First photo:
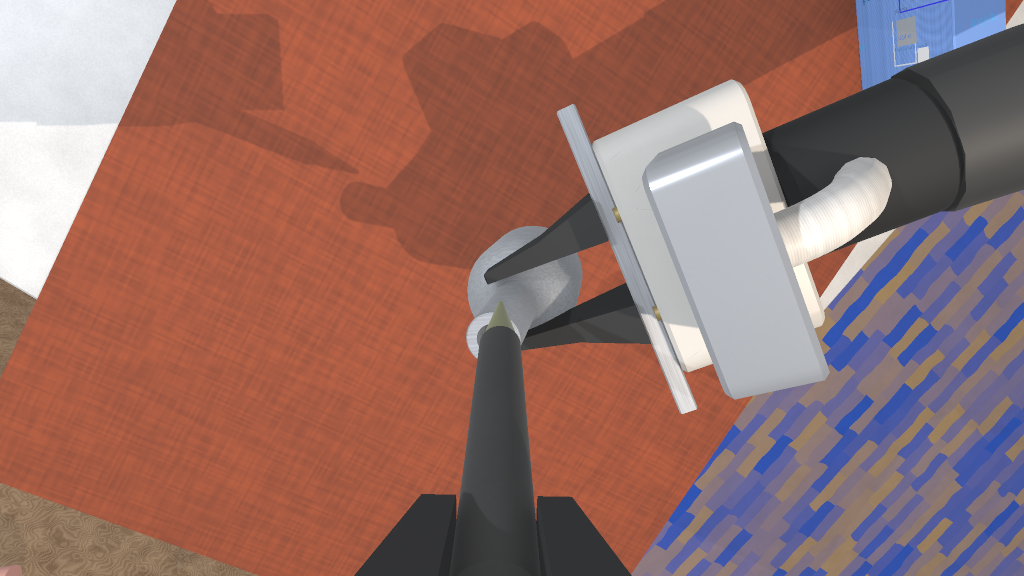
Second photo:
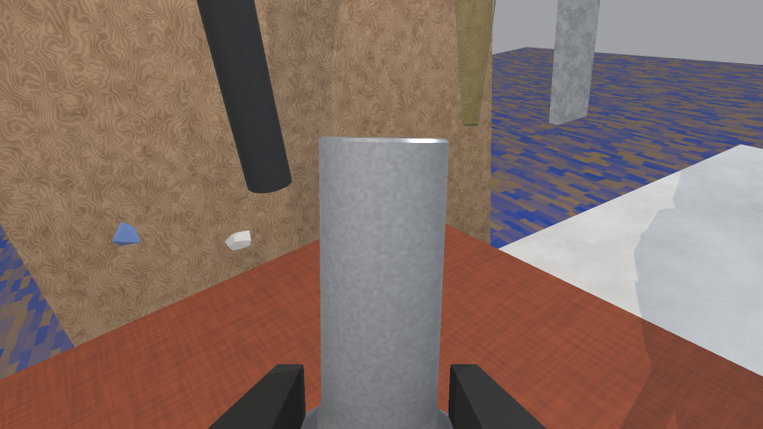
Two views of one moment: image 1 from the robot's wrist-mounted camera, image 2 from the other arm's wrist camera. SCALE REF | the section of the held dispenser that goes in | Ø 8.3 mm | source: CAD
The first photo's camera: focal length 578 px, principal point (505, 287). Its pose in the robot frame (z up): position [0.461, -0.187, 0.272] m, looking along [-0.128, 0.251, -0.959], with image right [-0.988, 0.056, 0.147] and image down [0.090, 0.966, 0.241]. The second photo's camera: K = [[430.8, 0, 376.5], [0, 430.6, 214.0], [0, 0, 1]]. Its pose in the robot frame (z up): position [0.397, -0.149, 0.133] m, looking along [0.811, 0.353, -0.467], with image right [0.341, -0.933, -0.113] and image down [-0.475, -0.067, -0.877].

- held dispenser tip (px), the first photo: (500, 304)
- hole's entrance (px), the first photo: (492, 339)
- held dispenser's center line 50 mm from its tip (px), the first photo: (499, 369)
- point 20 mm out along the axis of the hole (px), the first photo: (476, 365)
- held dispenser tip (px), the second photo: (470, 124)
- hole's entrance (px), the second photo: (383, 137)
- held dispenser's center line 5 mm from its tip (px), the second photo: (472, 76)
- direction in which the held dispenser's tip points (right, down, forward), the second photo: [0.04, 0.93, 0.35]
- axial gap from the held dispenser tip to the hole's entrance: 1.6 mm
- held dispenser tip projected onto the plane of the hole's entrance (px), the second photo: (469, 139)
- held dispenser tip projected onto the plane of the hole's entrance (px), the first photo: (501, 302)
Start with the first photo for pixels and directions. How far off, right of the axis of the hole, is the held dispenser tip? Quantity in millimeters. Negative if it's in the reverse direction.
2.7
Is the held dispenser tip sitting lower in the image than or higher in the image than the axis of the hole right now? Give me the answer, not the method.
higher
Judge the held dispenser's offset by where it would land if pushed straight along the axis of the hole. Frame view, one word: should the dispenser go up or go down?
down
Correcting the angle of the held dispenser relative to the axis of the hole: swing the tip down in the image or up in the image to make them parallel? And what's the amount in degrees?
up, 1°
